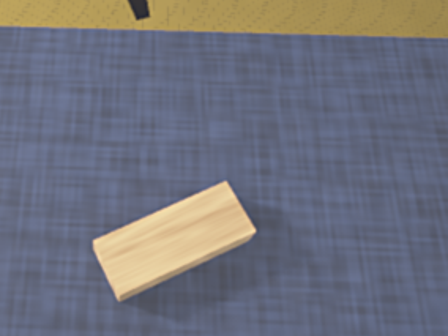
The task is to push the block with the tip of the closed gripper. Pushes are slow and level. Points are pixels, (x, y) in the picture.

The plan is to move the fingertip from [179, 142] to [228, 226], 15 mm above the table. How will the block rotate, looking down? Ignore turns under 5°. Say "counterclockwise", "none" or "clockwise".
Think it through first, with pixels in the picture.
In the picture, it goes mostly down.
The center of mass is at [173, 240].
The push's line passes right of the center of mass.
Pushing down, right of the center of mass, turns it clockwise.
Answer: clockwise
